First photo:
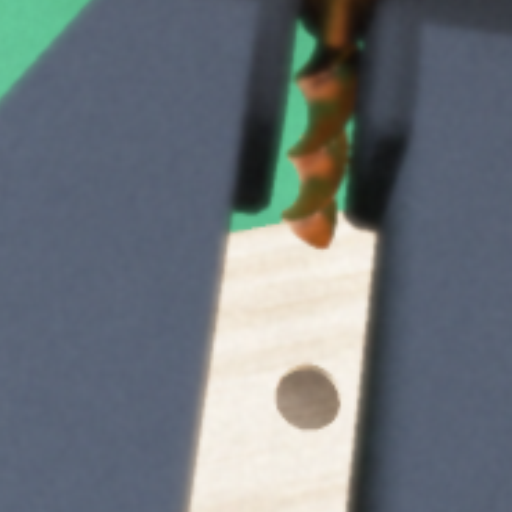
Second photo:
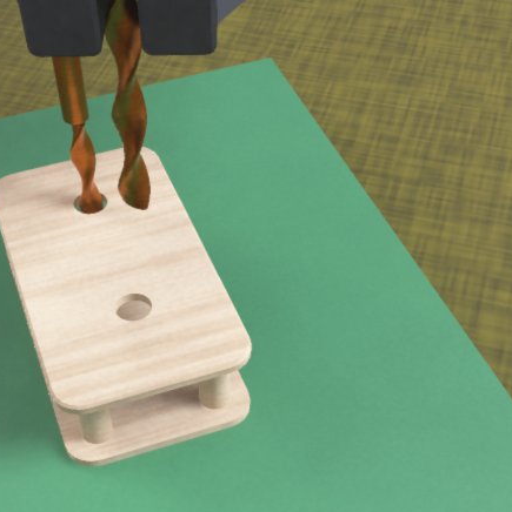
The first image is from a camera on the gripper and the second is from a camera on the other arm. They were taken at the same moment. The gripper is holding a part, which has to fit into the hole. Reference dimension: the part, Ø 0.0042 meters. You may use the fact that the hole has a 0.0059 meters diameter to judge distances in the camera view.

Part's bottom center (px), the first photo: (307, 229)
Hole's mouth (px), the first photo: (308, 397)
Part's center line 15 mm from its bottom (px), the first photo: (319, 139)
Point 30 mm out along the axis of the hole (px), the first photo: (348, 279)
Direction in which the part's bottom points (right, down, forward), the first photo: [0.02, 0.49, 0.87]
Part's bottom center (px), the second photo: (134, 202)
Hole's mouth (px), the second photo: (133, 307)
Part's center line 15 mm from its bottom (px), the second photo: (127, 98)
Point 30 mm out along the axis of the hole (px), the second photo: (111, 143)
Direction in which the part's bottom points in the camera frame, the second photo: [-0.01, 0.58, 0.81]
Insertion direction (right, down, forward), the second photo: [0.03, 0.58, 0.81]
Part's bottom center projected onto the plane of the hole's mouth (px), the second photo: (150, 332)
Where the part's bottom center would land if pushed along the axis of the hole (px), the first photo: (281, 333)
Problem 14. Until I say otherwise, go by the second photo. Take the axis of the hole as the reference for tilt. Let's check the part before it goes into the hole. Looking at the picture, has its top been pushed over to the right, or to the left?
Right
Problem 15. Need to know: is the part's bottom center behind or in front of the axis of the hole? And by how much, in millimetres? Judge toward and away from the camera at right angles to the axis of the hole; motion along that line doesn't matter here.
In front, 5.7 mm
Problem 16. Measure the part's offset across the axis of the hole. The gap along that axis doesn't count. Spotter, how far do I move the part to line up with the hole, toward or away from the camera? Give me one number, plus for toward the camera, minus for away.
-5.7 mm
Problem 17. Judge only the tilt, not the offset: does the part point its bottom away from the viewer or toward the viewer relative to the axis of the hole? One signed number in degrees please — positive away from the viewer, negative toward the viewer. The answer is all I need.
1
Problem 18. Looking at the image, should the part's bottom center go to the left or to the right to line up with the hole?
Left
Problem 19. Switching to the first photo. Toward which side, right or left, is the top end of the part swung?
left
